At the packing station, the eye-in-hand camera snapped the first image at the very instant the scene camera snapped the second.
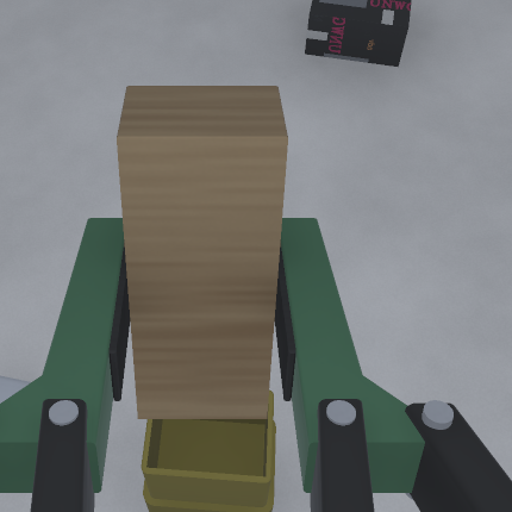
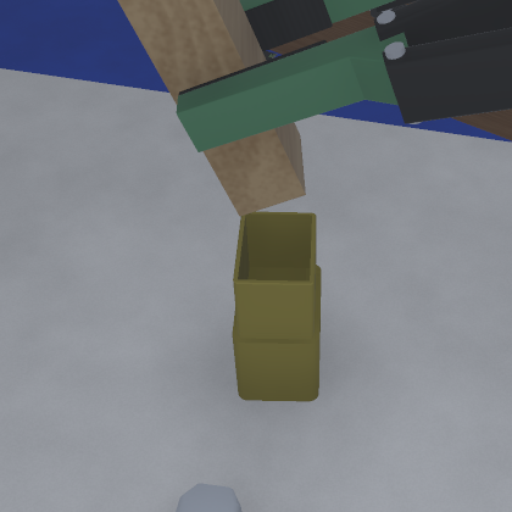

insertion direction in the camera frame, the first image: [0.03, 0.57, 0.82]
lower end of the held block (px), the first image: (202, 385)
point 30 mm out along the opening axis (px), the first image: (206, 389)
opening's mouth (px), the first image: (209, 429)
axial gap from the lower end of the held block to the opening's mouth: 31 mm
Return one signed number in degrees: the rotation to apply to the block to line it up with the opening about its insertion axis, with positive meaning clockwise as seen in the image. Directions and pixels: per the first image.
5
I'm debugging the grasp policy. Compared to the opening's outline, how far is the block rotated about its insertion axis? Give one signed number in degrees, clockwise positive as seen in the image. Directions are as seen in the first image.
-5°
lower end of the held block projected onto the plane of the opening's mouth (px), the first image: (205, 427)
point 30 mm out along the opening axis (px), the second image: (273, 174)
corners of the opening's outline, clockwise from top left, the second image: (245, 213), (312, 214), (309, 281), (237, 279)
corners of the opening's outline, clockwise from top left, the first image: (156, 386), (268, 394), (265, 476), (146, 467)
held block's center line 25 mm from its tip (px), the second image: (238, 110)
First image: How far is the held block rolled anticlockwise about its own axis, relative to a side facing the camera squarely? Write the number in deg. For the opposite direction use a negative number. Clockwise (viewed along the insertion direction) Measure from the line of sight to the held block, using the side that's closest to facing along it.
0
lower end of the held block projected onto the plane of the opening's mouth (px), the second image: (274, 248)
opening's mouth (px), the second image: (276, 245)
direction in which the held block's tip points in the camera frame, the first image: [0.00, 0.82, 0.57]
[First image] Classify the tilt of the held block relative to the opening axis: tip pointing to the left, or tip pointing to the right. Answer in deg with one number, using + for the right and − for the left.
-3
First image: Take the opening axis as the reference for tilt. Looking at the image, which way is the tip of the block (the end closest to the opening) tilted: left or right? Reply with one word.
left
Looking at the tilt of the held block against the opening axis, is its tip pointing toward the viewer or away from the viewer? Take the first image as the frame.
toward
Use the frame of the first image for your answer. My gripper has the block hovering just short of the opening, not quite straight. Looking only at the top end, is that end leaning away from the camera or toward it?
Away from the camera.
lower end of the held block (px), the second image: (271, 175)
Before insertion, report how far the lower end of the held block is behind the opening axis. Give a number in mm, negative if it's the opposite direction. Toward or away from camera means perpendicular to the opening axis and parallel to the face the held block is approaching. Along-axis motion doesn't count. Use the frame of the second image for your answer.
-1
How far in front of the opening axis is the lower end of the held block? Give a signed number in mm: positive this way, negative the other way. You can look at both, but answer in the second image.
1
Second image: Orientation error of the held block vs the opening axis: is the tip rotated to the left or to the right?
right
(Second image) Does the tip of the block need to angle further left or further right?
Further left
